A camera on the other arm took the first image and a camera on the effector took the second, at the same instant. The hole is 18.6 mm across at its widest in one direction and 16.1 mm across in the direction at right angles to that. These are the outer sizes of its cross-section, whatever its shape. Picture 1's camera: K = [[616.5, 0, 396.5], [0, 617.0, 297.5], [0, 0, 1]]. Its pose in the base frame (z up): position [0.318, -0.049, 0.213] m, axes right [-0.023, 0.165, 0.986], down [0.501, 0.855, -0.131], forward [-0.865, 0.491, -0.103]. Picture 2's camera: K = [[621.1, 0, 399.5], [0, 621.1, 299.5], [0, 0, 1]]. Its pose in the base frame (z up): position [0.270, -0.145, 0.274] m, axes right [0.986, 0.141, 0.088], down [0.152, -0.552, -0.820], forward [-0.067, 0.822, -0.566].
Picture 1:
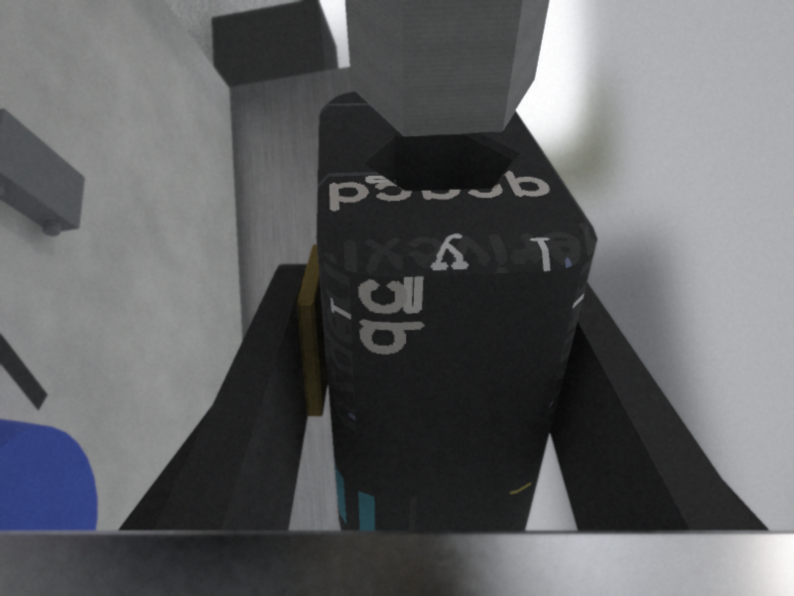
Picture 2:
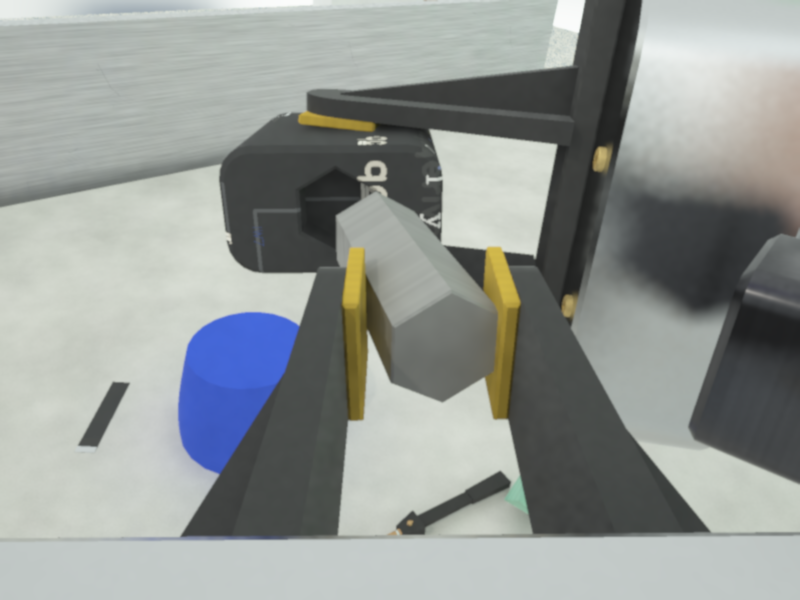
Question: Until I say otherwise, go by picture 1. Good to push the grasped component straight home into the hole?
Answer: Not yet. Tilt the grasped component's back end 15° to the far side, pivoting on its tip. Move the grasped component 9 mm to the far side. Then push it straight in.
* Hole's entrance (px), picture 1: (439, 155)
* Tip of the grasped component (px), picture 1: (443, 86)
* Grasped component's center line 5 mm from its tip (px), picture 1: (446, 38)
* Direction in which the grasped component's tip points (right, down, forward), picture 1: [0.01, 0.61, 0.79]
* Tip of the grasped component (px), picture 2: (375, 234)
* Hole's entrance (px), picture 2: (337, 212)
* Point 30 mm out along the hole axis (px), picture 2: (322, 261)
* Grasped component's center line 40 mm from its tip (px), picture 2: (435, 330)
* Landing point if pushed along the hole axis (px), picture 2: (376, 218)
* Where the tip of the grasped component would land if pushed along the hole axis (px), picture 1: (437, 189)
